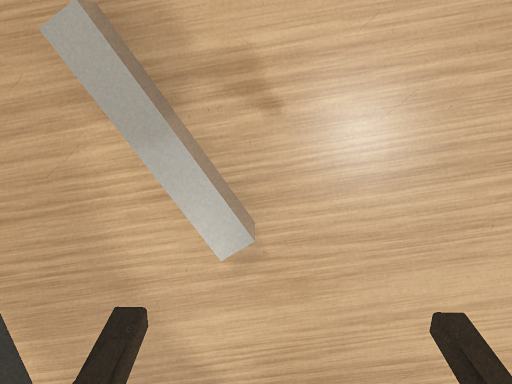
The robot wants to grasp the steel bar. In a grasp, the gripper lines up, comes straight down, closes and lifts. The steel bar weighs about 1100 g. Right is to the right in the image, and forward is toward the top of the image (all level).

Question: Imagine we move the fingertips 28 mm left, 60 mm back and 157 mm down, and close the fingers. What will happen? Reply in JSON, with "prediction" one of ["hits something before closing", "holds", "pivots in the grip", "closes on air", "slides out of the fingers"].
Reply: {"prediction": "slides out of the fingers"}
